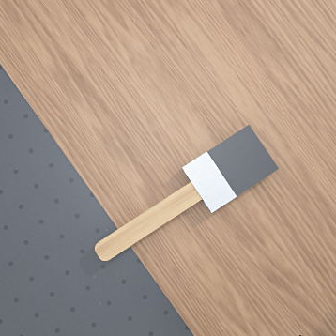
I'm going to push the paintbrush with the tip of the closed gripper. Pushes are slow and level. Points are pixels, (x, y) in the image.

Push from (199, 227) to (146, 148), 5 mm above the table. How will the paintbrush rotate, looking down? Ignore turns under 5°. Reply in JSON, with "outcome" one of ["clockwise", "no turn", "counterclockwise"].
{"outcome": "clockwise"}
